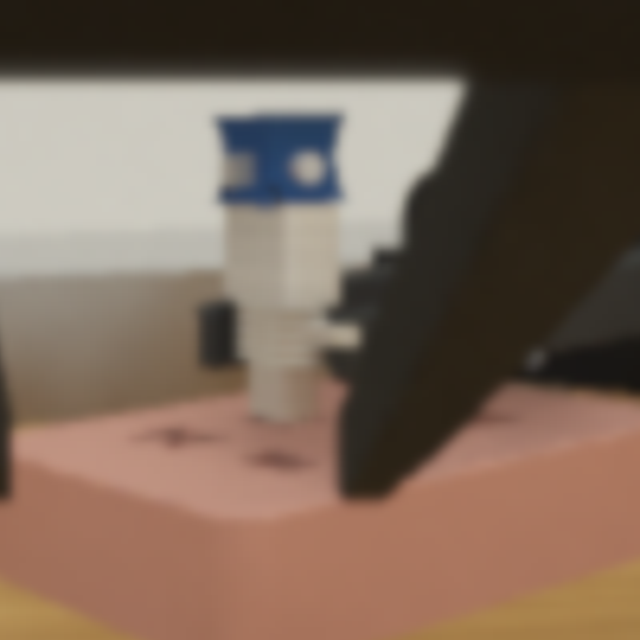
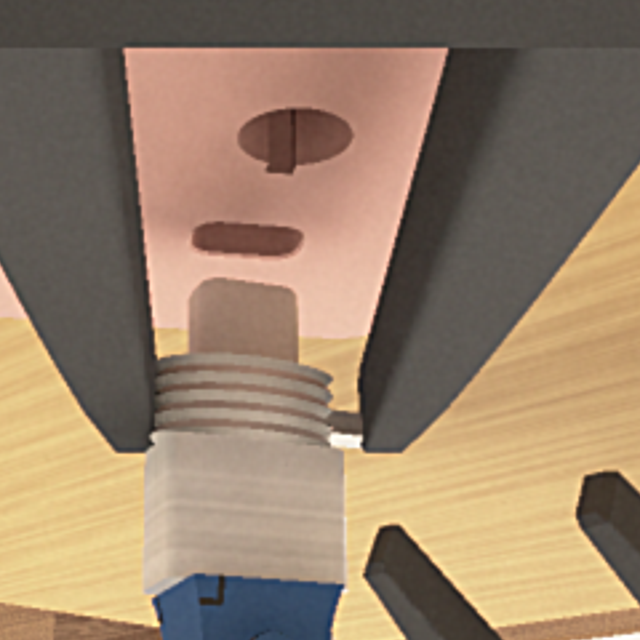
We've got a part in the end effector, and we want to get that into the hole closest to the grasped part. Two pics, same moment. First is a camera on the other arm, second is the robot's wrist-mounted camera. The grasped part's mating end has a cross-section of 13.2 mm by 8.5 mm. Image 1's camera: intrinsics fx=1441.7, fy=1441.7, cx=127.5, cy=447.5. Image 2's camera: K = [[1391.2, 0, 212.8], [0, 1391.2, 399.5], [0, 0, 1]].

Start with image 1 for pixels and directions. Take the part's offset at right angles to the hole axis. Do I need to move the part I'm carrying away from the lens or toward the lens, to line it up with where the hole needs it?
I need to move it toward the lens.
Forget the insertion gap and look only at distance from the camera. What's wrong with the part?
Too far from the camera.
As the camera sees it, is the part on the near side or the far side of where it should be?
the far side
